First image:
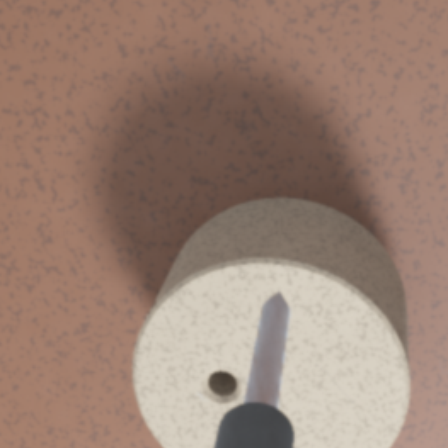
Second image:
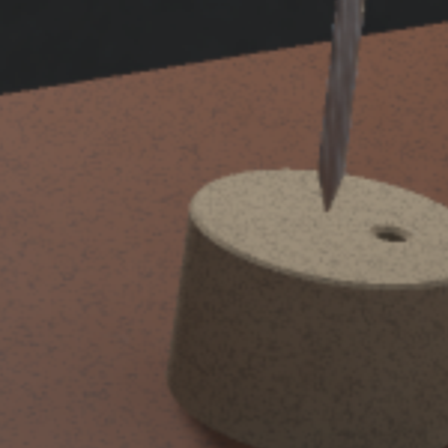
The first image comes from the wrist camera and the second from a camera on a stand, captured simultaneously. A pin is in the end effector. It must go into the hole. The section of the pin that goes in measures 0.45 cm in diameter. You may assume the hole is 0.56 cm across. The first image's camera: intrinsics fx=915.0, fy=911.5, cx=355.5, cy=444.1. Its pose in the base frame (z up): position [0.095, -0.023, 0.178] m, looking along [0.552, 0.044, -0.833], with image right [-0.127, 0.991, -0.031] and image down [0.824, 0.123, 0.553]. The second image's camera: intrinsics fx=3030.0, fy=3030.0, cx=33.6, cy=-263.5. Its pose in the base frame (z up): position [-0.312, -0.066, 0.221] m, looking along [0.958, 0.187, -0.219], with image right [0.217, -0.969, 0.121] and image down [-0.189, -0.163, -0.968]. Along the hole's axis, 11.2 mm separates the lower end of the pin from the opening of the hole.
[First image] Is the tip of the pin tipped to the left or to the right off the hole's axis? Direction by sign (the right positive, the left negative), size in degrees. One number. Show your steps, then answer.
Tip at (278, 292)
30 mm back along its center line: (263, 387)
If it were straight, that would be at (255, 386)
The difference has a component of 7.9 px to the right
At about 7.57 px/mm, that's 7.9 / 7.57 = 1.0 mm
Its tail end leans asin(1.0 / 30) = 2° that way, so its tip points to the left
=> -2
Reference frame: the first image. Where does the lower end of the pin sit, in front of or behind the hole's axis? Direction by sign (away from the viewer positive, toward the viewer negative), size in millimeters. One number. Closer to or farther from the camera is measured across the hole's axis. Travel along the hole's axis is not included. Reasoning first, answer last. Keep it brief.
The first image: tip at (278, 292), hole at (221, 386)
The second image: tip at (326, 211), hole at (391, 233)
Let g be the gap along the axis, d the offset away from the first image's camera, and s the offset to the right in the first image
s ≈ 5.0 mm
In the first image it looks -17.0 mm out along the axis: 0.52 g + 0.85 d - 0.02 s = -17.0
In the second image it looks 1.6 mm out along the axis: 0.93 g + 0.35 d + 0.08 s = 1.6
Solving: g = 11.4 mm, d = -26.9 mm
=> -26.9
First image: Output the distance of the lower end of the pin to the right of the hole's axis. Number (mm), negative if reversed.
5.0
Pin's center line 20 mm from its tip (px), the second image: (339, 95)
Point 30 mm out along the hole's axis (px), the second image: (417, 68)
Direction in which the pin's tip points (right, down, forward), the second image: [-0.09, 0.97, 0.21]
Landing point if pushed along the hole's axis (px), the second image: (316, 275)
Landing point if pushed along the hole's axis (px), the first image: (285, 265)
